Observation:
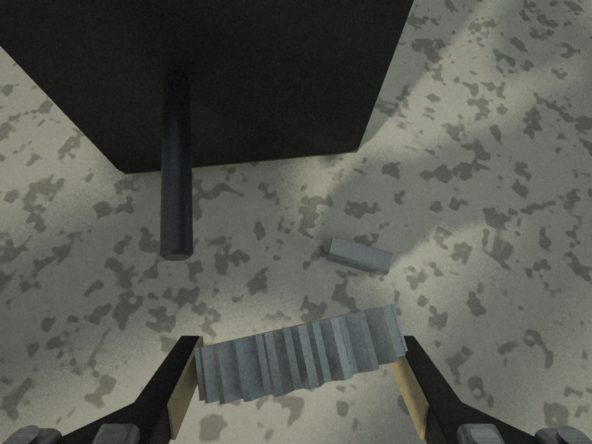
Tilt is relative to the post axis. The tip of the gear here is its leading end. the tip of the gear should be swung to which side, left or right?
right
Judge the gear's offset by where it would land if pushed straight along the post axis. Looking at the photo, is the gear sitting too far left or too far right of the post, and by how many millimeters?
Too far right, 30.7 mm
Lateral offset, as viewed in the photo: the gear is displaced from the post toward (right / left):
Right
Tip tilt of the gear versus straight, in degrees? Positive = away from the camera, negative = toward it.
-2°
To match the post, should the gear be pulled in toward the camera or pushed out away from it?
Pulled in
